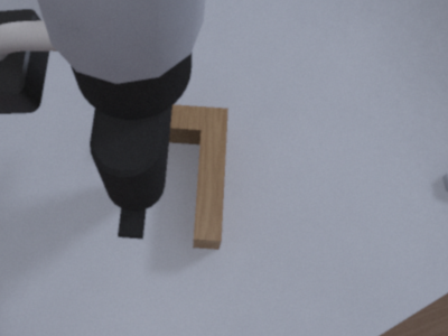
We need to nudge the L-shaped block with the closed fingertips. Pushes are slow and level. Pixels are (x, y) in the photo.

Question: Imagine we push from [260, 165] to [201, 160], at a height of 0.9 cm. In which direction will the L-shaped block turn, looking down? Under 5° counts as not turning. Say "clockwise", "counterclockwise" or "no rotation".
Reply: no rotation
